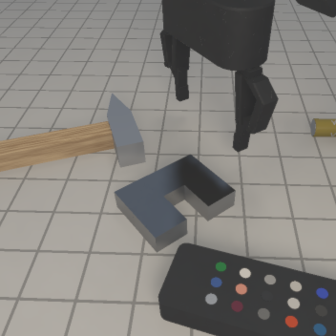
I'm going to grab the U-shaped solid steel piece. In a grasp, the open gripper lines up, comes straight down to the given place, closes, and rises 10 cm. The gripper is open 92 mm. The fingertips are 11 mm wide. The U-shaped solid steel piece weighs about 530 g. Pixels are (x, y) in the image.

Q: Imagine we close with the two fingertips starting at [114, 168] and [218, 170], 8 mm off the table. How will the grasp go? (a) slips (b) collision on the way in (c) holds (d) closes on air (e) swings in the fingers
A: a
